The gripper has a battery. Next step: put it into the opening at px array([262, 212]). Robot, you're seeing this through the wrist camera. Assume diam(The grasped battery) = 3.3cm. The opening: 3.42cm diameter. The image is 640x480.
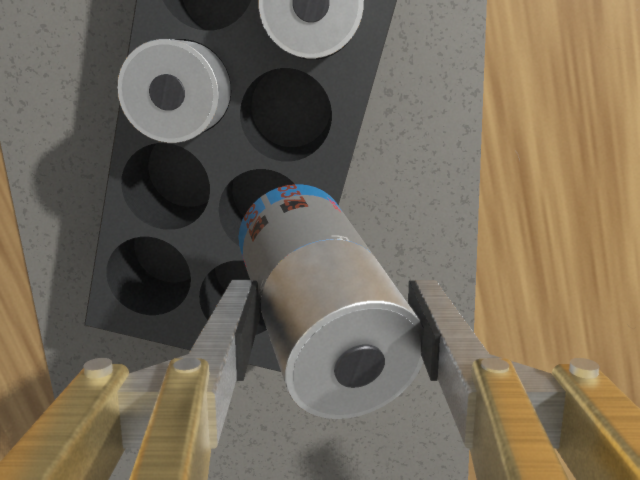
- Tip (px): (291, 233)
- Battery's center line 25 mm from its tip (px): (314, 276)
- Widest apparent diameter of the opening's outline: 88 px
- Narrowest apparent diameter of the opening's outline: 84 px
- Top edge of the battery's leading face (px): (293, 184)
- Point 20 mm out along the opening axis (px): (256, 226)
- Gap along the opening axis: 48.9 mm
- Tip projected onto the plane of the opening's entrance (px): (298, 196)
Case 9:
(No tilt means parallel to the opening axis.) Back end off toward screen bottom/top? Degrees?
Toward screen bottom, 12°
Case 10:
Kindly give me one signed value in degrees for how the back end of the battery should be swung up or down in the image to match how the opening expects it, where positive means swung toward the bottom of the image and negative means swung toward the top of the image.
-12°
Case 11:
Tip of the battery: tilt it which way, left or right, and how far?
17° to the right
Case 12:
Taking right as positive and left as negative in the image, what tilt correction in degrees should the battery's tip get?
17°
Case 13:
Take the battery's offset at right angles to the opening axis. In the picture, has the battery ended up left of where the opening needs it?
No
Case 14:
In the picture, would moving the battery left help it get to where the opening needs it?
Yes
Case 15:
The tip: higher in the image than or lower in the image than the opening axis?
Higher
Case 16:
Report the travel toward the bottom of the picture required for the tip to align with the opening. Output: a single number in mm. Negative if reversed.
6.3
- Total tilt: 21°
